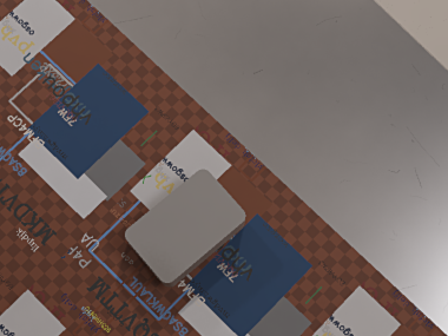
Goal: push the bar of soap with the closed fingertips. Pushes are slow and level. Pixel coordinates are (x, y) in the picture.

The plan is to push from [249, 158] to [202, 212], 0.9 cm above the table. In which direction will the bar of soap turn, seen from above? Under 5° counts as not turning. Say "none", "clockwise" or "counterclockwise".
none
